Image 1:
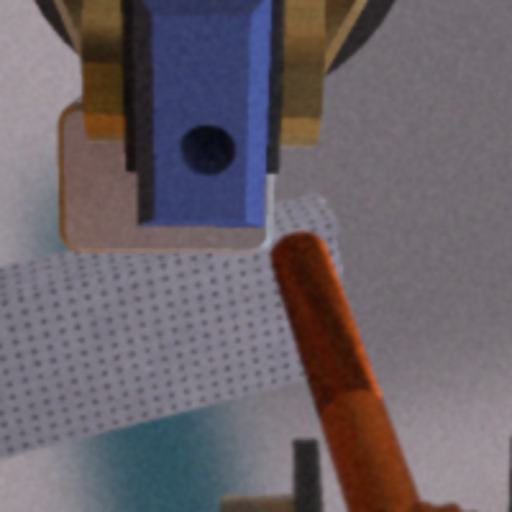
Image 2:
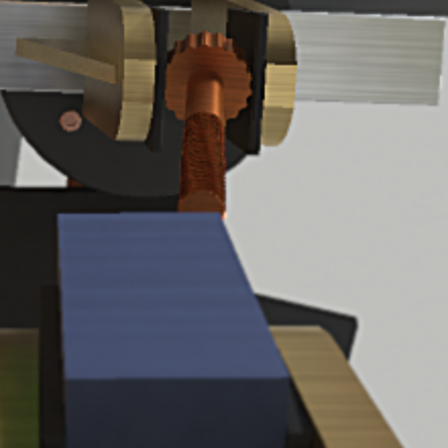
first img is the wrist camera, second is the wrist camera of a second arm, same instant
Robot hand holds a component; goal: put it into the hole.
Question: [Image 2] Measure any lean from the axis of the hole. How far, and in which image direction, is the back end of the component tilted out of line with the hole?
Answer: 11° to the right
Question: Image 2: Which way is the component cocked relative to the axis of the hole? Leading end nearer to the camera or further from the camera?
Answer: Further
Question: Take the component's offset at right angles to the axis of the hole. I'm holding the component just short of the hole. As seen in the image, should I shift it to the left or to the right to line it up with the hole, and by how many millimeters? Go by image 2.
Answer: To the left, 9 mm
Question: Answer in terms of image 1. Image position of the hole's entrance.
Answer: (207, 150)
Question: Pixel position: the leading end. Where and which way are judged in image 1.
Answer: (297, 252)
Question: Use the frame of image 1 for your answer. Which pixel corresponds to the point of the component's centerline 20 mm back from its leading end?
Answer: (346, 394)
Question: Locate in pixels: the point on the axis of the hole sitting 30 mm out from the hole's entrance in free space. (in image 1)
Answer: (199, 295)
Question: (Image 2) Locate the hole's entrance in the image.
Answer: (141, 307)
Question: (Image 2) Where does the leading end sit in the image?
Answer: (201, 212)
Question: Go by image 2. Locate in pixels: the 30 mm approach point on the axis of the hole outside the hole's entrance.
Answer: (117, 188)
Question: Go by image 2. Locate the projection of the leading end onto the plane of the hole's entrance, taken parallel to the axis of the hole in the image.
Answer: (236, 302)
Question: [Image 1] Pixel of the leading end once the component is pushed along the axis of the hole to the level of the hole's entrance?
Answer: (289, 156)
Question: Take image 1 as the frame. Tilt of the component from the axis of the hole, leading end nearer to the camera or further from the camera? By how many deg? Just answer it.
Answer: 7° nearer
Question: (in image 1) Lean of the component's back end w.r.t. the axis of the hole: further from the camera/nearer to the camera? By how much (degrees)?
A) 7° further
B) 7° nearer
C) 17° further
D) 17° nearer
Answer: A
